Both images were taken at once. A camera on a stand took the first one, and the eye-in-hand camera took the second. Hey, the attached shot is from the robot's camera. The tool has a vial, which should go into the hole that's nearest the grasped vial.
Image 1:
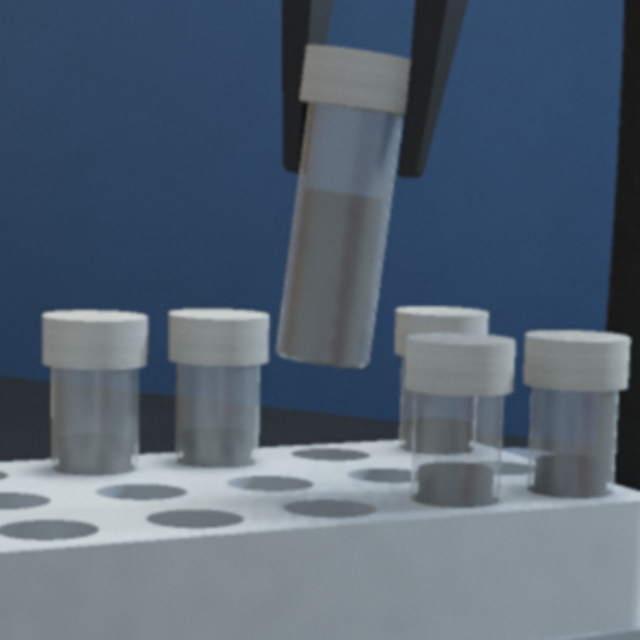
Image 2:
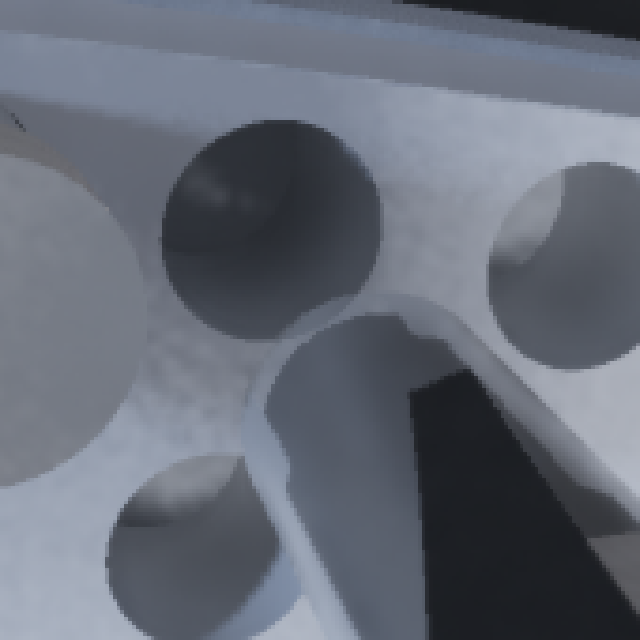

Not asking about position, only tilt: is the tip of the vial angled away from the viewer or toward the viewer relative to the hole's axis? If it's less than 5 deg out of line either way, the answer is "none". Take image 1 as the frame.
none
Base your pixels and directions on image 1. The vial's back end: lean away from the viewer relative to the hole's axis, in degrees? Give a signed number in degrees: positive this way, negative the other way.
1
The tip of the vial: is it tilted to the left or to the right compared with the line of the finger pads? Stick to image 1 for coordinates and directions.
left
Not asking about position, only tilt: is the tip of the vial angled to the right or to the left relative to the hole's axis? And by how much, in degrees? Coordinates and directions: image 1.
left, 6 deg
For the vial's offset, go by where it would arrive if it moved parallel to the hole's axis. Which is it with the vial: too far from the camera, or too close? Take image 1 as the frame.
Too far from the camera, 6.5 mm.
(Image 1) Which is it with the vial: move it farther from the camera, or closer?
Move it closer to the camera, 6.5 mm.
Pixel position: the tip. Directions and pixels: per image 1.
[321, 360]
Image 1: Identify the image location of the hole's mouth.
[330, 508]
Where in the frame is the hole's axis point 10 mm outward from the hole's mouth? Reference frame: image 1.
[331, 472]
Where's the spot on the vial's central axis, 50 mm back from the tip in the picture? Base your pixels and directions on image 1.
[346, 176]
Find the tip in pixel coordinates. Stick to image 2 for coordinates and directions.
[371, 418]
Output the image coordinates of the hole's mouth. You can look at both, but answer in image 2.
[273, 232]
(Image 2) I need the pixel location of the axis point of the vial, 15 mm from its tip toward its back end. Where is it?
[409, 472]
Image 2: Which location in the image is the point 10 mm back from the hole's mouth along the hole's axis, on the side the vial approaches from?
[298, 257]
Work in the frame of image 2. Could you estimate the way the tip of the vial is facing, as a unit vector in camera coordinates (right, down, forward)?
[-0.09, -0.25, 0.96]
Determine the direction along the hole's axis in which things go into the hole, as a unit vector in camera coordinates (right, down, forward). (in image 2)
[-0.19, -0.30, 0.94]
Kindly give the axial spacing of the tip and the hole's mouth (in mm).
39.7 mm
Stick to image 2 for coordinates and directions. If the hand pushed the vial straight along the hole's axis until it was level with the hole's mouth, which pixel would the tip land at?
[262, 294]
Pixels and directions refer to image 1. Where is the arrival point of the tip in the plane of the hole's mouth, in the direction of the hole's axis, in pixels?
[318, 503]
